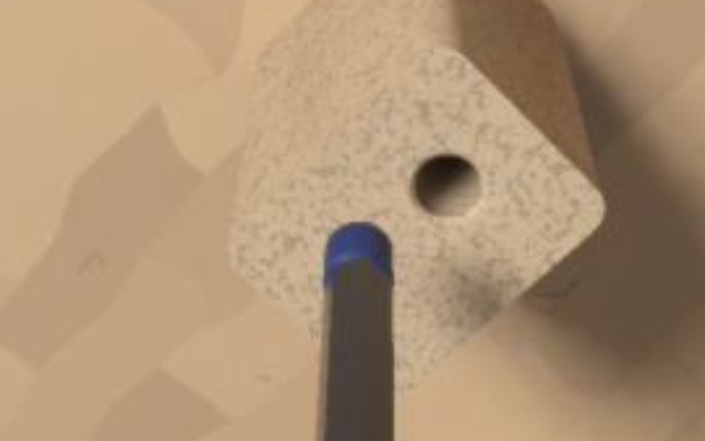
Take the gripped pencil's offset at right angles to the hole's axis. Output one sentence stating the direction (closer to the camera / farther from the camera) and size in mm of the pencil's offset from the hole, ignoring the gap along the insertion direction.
The pencil is 1.1 mm closer to the camera.
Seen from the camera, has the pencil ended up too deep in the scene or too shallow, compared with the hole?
Too shallow
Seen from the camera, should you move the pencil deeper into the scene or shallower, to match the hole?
Deeper
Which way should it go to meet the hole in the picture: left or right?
Right
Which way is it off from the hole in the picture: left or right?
Left
